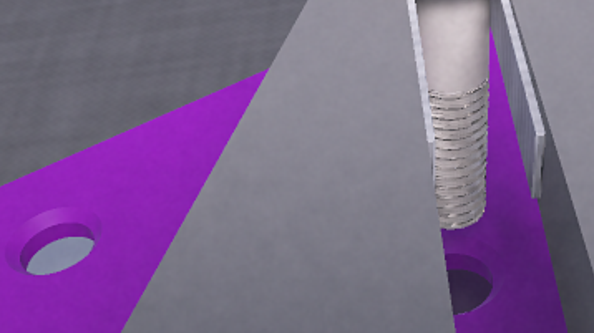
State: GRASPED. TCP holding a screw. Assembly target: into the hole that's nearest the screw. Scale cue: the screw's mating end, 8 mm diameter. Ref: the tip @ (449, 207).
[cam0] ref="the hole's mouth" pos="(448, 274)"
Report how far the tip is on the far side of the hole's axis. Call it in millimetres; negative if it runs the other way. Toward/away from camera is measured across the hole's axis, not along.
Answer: +3.7
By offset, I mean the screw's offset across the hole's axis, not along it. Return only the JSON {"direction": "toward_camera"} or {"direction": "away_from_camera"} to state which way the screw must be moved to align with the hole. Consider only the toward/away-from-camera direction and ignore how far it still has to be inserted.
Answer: {"direction": "toward_camera"}
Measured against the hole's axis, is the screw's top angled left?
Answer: no
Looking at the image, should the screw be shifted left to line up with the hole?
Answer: Yes
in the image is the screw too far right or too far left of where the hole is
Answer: too far right
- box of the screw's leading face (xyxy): [415, 185, 484, 230]
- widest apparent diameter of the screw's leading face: 70 px
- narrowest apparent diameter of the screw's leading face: 45 px
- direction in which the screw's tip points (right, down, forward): [0.06, 0.81, 0.58]
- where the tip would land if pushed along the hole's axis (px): (455, 250)
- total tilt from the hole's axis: 6°
